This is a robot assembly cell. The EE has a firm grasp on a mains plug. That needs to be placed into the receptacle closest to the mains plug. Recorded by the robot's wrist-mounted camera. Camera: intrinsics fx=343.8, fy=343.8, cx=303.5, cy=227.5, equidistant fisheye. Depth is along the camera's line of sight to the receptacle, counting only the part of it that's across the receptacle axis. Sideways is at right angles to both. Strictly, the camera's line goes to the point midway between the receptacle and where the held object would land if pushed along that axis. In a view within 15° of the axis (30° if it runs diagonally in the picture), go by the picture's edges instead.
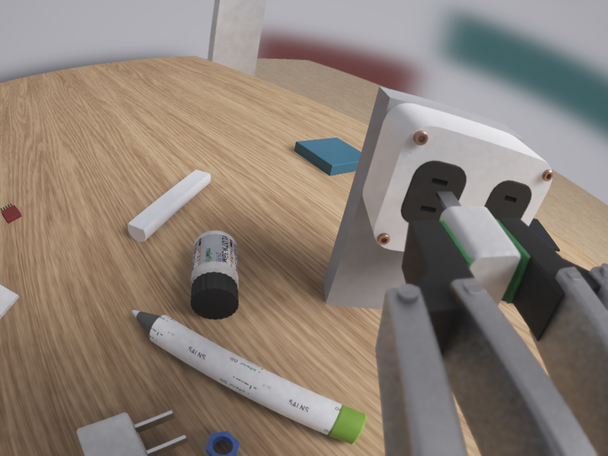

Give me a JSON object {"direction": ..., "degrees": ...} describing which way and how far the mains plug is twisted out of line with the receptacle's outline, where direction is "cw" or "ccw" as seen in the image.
{"direction": "ccw", "degrees": 12}
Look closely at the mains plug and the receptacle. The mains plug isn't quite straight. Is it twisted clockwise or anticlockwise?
anticlockwise
